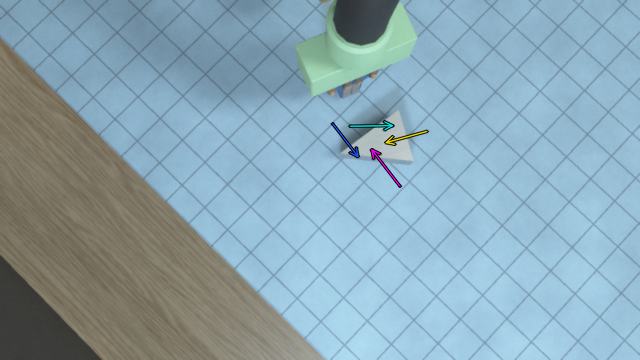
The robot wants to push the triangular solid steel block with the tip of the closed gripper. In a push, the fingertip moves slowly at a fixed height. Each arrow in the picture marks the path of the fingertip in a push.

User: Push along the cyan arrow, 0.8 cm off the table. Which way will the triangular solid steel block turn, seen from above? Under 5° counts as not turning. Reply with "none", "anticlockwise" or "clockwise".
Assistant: clockwise
